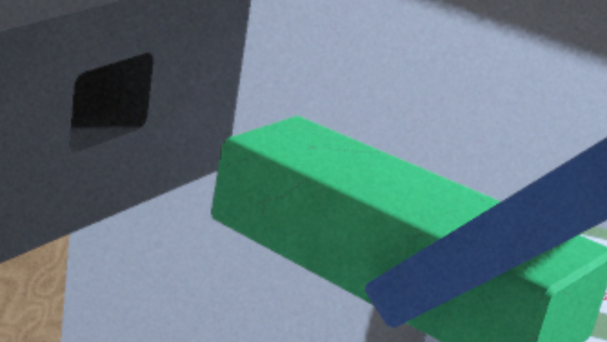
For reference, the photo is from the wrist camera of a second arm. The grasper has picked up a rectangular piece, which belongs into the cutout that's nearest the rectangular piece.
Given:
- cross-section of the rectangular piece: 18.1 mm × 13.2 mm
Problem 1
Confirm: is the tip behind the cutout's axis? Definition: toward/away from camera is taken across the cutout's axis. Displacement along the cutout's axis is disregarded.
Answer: no

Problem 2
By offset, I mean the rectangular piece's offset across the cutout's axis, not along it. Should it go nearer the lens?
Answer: No

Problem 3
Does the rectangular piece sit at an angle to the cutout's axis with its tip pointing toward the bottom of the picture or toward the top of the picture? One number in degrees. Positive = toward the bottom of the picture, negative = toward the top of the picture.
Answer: -1

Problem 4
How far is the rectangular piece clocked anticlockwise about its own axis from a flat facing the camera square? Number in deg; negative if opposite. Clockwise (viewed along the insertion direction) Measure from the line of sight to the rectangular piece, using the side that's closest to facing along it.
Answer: 28
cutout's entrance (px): (112, 101)
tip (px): (253, 165)
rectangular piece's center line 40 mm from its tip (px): (514, 290)
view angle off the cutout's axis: 53°
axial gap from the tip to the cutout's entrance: 32.4 mm
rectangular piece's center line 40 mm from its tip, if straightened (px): (520, 284)
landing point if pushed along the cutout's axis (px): (95, 94)
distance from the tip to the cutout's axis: 5.0 mm
